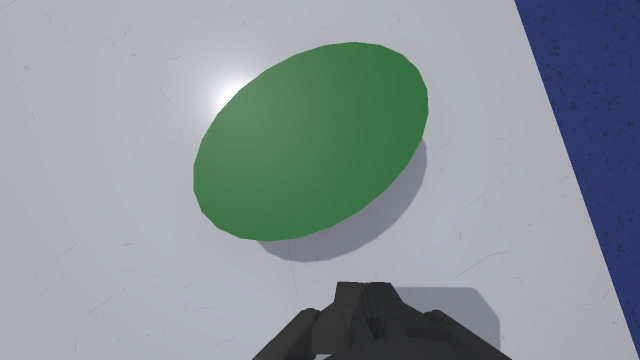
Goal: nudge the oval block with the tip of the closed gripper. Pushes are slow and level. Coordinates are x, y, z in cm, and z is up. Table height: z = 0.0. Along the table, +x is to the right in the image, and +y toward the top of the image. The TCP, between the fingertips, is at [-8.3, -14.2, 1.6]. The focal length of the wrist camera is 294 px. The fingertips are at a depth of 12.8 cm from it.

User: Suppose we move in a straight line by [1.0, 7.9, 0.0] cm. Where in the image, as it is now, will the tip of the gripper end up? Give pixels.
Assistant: [383, 115]

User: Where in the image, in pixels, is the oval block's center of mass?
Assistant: [313, 149]

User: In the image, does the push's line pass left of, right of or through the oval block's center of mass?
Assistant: Right of it

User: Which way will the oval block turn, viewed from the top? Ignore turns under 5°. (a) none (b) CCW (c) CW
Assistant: b

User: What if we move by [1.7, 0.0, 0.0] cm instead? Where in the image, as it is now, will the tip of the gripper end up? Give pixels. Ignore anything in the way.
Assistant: [402, 293]
